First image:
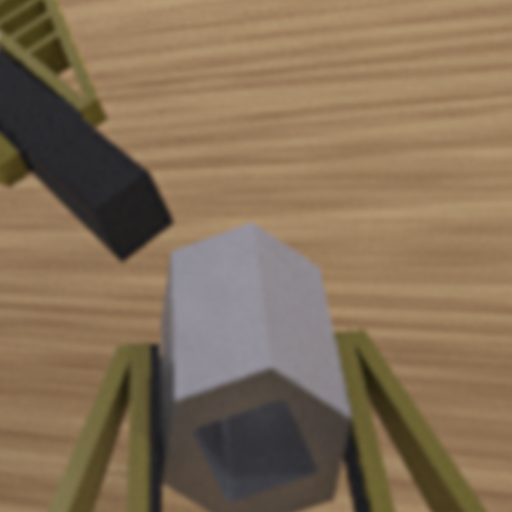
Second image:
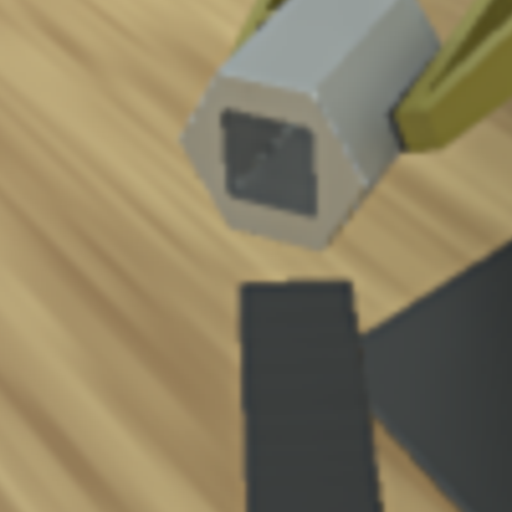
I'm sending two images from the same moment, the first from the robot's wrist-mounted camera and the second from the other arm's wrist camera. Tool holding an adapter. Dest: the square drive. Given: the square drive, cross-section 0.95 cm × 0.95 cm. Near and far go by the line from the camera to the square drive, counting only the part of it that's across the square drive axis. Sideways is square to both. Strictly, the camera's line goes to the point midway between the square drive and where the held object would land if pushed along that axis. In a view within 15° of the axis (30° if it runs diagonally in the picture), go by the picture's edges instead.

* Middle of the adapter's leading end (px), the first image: [239, 294]
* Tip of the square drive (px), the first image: [135, 216]
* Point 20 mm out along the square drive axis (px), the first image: [206, 281]
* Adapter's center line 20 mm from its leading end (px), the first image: [253, 428]
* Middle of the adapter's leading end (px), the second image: [269, 162]
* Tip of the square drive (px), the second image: [297, 329]
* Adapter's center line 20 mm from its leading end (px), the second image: [355, 65]
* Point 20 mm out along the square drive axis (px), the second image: [286, 198]
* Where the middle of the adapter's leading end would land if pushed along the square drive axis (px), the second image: [280, 327]
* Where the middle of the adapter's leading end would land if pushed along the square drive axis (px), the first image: [141, 209]
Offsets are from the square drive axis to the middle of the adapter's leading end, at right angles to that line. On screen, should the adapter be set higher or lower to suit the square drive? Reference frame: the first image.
lower
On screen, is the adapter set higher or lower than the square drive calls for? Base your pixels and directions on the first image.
higher
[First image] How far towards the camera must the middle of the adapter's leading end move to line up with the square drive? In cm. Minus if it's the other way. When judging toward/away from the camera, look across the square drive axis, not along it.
0.01
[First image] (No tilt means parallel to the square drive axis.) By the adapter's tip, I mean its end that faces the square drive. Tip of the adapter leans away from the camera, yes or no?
Yes
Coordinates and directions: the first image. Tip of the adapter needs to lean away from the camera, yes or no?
No
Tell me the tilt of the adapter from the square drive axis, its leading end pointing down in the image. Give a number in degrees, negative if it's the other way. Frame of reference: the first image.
-27
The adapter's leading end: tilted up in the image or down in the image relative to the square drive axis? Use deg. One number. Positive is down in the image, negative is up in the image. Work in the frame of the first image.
-27
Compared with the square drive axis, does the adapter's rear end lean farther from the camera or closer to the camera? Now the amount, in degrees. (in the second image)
Closer, 1°
